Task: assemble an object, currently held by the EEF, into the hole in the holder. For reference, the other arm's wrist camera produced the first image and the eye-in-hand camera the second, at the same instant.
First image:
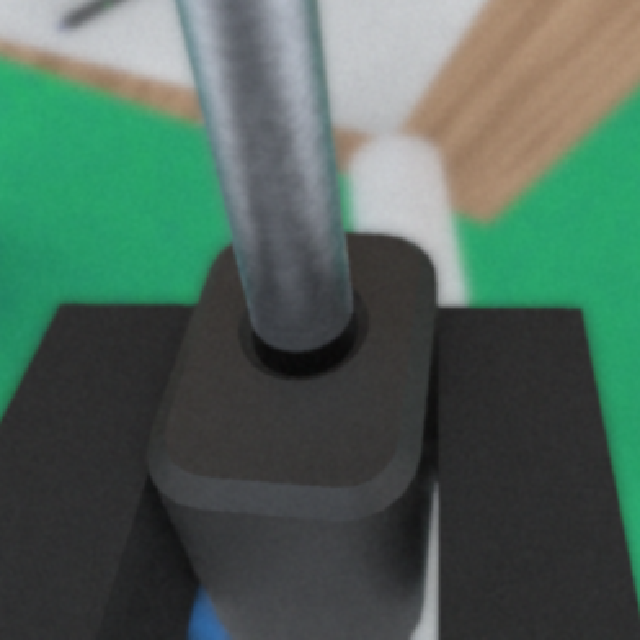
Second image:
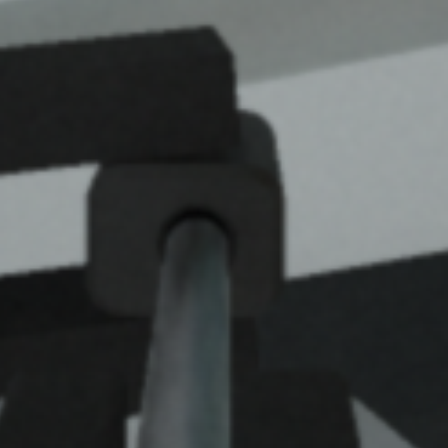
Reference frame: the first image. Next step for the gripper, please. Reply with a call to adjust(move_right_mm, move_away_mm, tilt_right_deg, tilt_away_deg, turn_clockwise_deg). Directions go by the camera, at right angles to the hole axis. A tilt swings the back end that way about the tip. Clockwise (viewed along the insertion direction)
adjust(-0.1, 0.0, 0, 0, 0)
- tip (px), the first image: (302, 308)
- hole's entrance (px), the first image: (304, 324)
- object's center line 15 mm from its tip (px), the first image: (272, 140)
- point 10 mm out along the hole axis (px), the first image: (286, 224)
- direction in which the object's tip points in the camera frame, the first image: [0.02, 0.74, 0.67]
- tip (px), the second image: (196, 250)
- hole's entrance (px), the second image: (197, 243)
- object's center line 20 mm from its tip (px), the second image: (190, 339)
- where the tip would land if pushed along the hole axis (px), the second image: (197, 244)
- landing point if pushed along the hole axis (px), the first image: (304, 324)
